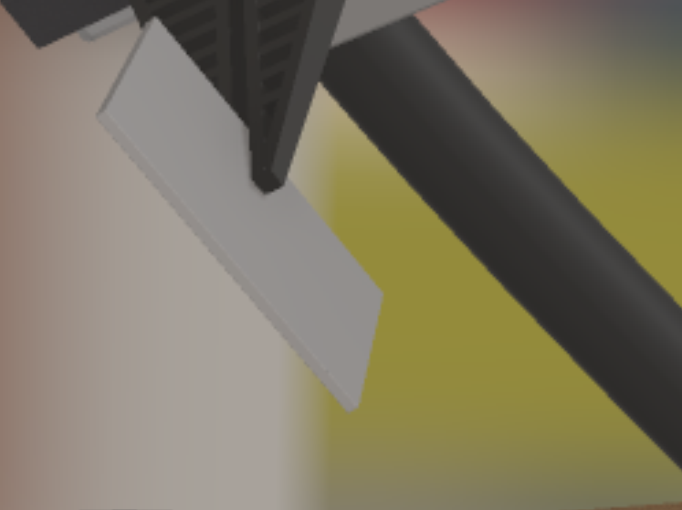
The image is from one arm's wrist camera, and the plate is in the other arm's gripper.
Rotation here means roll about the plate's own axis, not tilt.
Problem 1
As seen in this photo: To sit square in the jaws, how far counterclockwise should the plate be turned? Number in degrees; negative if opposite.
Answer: -10.1

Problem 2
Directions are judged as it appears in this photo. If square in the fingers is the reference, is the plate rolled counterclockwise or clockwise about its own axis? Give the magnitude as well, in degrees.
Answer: Counterclockwise, 10.1°

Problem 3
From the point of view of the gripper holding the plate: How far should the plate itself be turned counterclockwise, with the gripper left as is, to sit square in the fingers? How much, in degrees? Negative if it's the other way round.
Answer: 10.1
